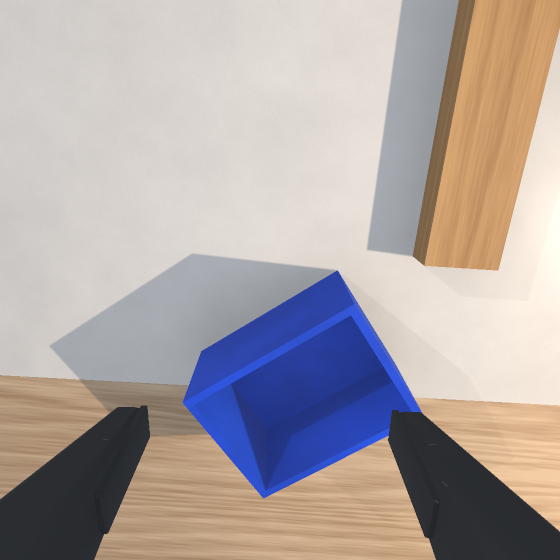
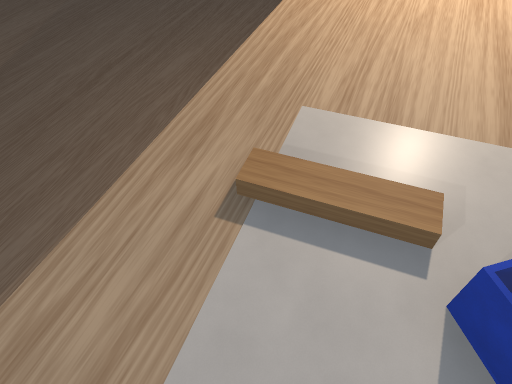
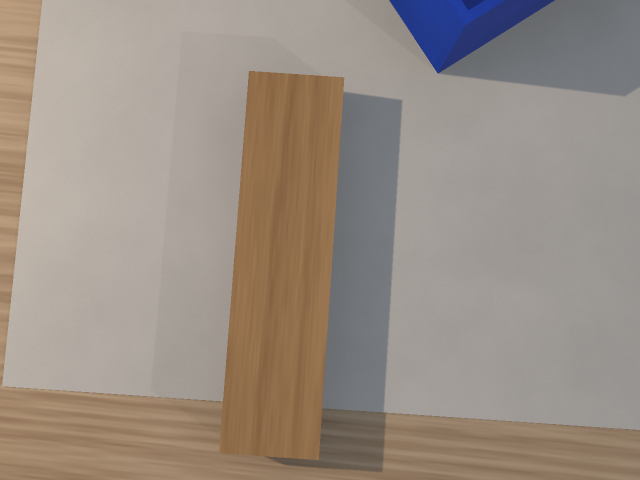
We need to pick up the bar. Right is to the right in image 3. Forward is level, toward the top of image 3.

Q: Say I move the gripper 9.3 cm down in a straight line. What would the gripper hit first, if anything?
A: The tray
